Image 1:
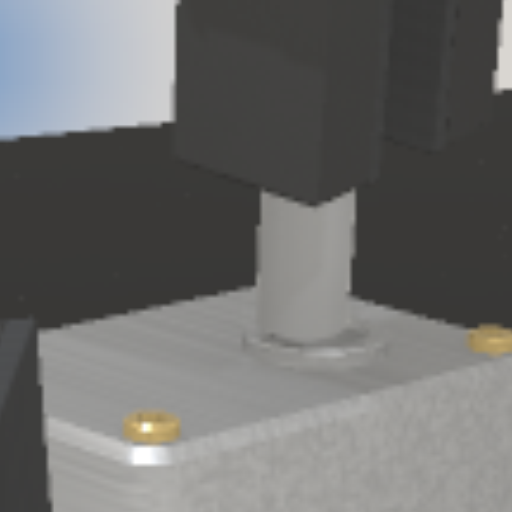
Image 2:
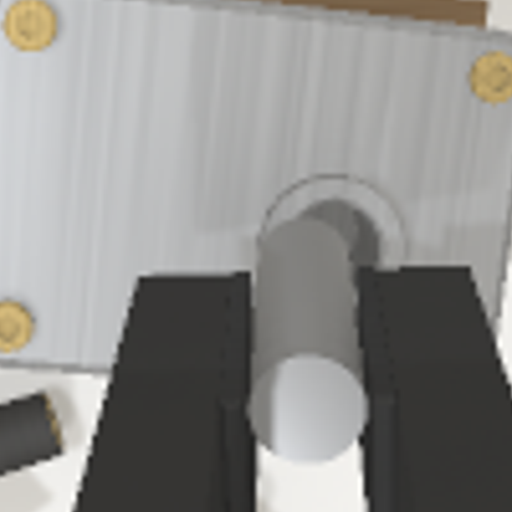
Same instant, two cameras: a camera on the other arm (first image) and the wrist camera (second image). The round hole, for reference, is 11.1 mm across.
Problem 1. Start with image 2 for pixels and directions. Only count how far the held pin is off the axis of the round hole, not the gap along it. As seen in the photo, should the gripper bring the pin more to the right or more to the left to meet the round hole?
It should bring it more to the right.

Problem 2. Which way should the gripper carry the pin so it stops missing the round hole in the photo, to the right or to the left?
It should carry it to the right.

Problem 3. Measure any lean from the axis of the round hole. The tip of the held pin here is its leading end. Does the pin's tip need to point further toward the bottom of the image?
Yes

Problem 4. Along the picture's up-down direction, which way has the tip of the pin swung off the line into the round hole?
Upward

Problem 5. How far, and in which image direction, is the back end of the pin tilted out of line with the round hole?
7° to the left

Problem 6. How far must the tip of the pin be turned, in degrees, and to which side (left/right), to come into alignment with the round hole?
7 degrees, left

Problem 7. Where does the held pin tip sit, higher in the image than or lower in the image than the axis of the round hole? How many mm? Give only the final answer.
1 mm lower
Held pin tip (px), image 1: [301, 319]
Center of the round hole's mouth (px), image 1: [316, 330]
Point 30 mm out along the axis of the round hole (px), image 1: [324, 74]
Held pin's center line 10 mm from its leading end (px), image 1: [305, 240]
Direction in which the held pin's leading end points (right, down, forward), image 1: [-0.06, 0.87, 0.49]
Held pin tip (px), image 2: [303, 261]
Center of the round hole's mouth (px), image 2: [334, 250]
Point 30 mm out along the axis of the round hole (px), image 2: [382, 299]
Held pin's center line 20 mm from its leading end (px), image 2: [305, 319]
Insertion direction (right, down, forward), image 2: [-0.13, -0.24, 0.96]
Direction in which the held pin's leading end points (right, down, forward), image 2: [0.00, -0.37, 0.93]
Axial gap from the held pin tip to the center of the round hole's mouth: 2 mm
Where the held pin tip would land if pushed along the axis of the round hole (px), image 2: [300, 258]
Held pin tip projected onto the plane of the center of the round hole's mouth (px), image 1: [300, 338]

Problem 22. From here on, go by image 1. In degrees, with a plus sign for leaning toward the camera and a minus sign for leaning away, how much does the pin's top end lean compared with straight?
+11°

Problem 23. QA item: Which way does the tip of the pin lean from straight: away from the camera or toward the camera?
The tip leans 11° away from the camera.

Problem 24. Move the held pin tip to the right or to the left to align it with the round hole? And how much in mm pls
2 mm right

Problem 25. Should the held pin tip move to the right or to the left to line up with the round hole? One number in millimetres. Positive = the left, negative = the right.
-2
